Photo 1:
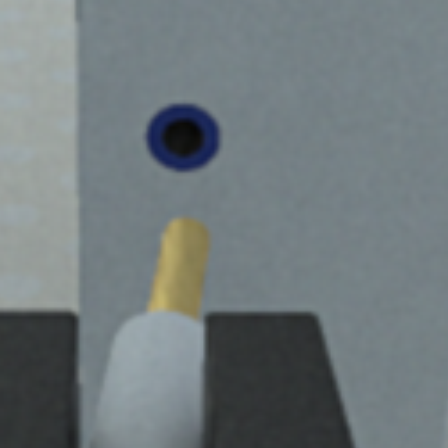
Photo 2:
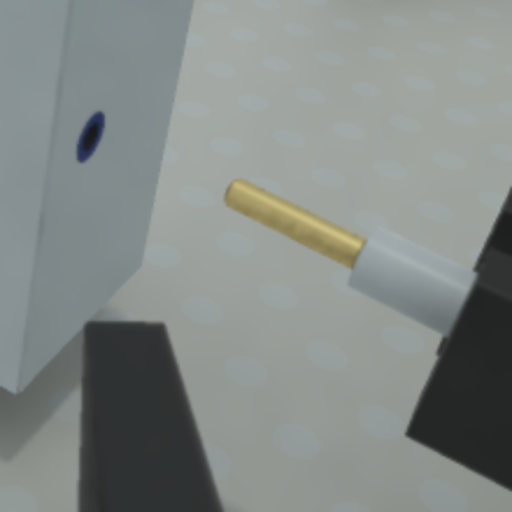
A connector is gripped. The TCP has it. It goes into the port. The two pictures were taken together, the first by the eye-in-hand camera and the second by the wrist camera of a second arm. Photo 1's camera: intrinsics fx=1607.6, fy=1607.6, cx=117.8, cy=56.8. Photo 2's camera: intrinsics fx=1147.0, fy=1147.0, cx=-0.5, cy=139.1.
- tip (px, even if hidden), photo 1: (187, 234)
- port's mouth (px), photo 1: (183, 137)
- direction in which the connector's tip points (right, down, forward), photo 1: [0.13, -0.41, 0.90]
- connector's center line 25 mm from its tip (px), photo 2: (421, 284)
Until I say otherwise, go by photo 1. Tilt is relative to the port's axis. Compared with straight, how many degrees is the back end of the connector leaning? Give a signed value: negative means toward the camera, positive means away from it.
+2°
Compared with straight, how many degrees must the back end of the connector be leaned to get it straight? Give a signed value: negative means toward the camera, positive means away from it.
-2°
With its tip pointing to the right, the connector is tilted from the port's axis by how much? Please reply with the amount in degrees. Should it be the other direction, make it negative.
3
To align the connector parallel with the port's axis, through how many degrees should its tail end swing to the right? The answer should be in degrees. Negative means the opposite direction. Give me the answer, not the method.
3
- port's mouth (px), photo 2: (90, 137)
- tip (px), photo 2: (229, 190)
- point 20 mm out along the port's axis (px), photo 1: (174, 236)
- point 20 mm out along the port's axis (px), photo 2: (229, 195)
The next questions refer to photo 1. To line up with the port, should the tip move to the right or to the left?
left
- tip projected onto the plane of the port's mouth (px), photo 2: (94, 133)
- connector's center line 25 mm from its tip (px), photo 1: (155, 412)
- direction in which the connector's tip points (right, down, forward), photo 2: [-0.79, -0.42, 0.45]
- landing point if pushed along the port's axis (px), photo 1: (194, 138)
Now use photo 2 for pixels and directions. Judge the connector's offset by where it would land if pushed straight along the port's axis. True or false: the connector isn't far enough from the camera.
False
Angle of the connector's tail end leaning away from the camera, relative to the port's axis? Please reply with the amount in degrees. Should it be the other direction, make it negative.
-1
